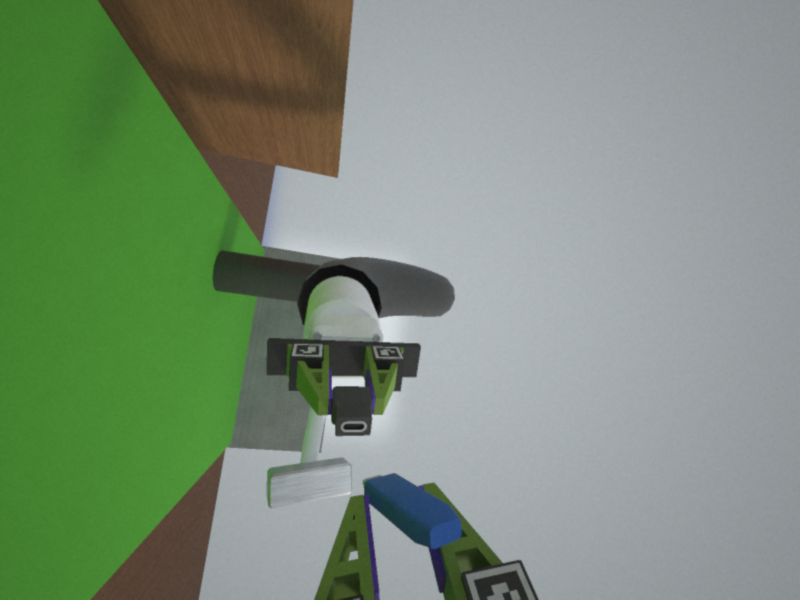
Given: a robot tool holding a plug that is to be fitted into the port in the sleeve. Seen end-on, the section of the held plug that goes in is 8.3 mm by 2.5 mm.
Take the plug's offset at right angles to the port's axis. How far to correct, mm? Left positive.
4.2 mm

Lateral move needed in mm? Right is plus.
-4.2 mm

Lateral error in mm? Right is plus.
4.2 mm

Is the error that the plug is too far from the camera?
Yes

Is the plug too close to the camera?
No.

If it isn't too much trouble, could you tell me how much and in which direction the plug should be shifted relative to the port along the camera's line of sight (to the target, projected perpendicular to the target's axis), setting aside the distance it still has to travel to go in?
9.2 mm toward the camera

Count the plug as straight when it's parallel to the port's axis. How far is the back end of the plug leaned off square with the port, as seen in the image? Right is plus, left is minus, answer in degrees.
22°

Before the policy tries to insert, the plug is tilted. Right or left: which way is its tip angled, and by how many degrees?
Left, 22 degrees

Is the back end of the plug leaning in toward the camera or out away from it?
toward

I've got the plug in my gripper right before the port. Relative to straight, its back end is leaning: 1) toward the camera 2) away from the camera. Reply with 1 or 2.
1

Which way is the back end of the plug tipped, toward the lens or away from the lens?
Toward the lens
